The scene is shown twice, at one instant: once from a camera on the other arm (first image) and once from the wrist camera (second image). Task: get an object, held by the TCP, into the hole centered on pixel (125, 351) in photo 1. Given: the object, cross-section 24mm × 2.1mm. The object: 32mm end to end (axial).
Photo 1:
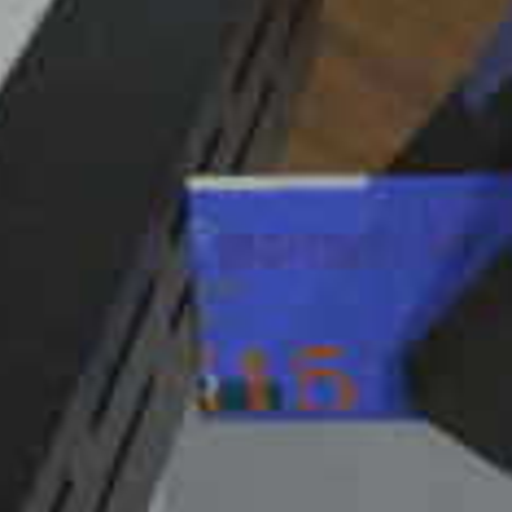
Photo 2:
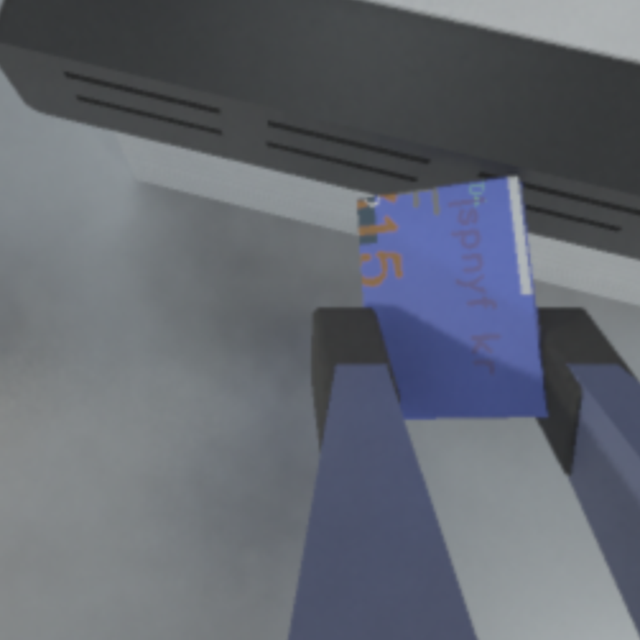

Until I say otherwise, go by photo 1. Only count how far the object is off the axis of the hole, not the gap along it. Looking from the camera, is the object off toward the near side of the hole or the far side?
Far side
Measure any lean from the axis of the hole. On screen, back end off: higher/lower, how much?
Higher, 7°
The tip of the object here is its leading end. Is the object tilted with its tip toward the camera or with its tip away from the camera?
It's tilted 14° with its tip toward the camera.
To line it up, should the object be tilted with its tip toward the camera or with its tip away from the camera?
Tilt it 14° with its tip away from the camera.
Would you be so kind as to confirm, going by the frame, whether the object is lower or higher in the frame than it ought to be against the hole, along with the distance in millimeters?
Higher, 5.2 mm
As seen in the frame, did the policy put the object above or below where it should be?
Above
